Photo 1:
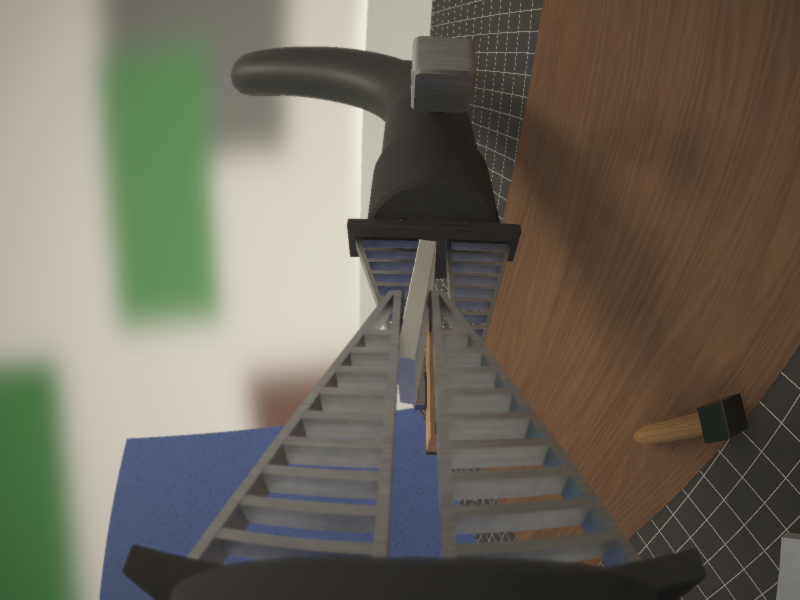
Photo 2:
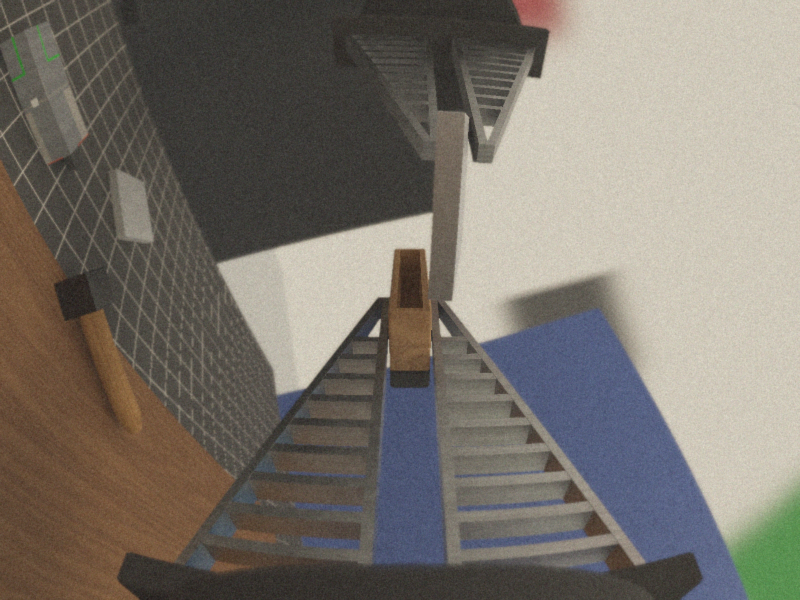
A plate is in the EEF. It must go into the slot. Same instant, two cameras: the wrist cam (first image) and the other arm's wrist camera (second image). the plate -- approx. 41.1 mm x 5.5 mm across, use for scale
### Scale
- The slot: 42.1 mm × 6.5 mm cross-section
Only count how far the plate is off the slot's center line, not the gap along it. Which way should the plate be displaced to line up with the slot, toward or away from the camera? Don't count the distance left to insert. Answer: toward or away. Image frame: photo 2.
away
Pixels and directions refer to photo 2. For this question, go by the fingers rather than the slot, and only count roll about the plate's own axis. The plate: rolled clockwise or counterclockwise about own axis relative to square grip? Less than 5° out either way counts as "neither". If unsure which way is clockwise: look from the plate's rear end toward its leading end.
Clockwise
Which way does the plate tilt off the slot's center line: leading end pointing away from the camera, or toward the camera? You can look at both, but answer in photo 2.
Toward
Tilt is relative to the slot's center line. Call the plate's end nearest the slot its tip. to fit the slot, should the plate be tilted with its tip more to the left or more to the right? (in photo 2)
right
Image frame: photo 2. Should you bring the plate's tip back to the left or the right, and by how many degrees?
The right, 2.0°
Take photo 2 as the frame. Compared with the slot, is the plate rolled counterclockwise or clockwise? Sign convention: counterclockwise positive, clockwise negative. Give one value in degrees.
-9.2
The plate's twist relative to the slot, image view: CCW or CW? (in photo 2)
CW
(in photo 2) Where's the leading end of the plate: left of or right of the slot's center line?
Right
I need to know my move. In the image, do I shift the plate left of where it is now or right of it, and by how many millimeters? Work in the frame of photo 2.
Left of it, 10 mm
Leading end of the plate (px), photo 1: x=417, y=352
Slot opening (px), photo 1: x=442, y=380
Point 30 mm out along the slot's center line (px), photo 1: x=451, y=342
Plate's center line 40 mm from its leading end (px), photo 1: x=417, y=295
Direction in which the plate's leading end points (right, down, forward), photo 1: [0.01, 0.51, 0.86]
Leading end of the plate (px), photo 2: x=447, y=271
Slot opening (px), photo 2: x=409, y=274
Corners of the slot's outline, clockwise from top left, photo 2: x=400, y=250, x=419, y=250, x=423, y=307, x=396, y=307
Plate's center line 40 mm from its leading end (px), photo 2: x=456, y=117
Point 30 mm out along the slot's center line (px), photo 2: x=409, y=171
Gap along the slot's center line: 5 mm
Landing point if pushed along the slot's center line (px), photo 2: x=446, y=288
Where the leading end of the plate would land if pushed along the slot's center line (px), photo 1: x=416, y=358
